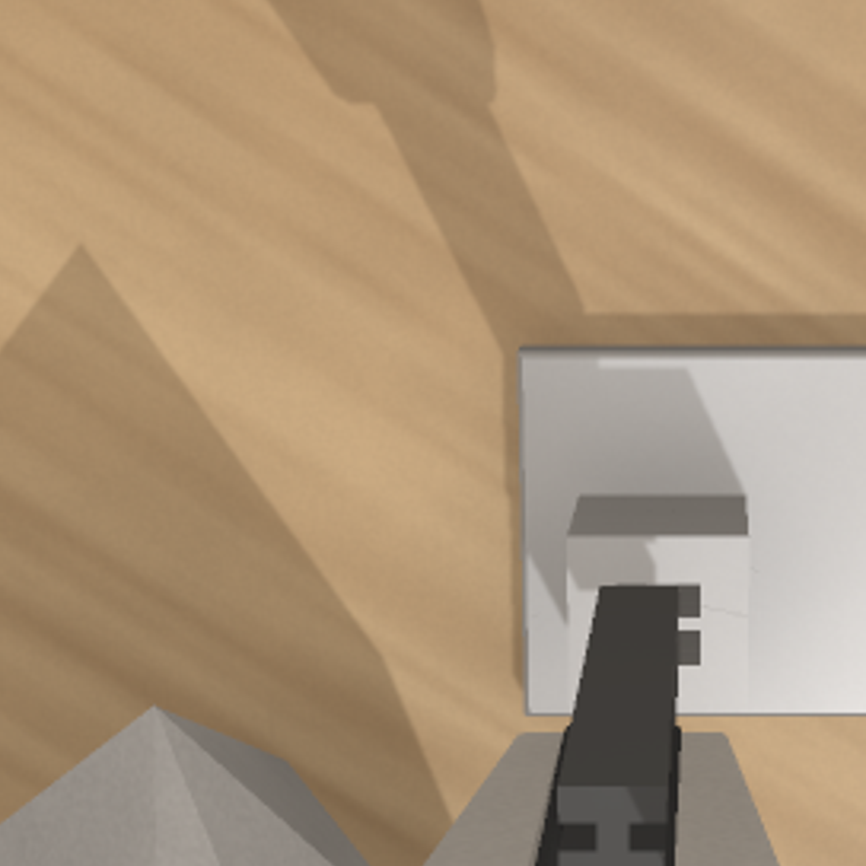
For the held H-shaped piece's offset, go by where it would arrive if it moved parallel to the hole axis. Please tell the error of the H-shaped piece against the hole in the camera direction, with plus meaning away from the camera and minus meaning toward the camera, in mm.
-2.1 mm
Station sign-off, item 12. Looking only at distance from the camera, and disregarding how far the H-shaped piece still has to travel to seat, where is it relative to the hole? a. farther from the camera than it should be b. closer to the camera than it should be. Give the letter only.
b
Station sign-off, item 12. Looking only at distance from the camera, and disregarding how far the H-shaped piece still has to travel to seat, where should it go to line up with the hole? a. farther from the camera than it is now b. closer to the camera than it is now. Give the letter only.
a
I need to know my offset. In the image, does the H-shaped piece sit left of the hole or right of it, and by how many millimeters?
Left of it, 2.0 mm
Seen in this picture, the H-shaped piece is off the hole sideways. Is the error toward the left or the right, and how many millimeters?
Toward the left, 2.0 mm
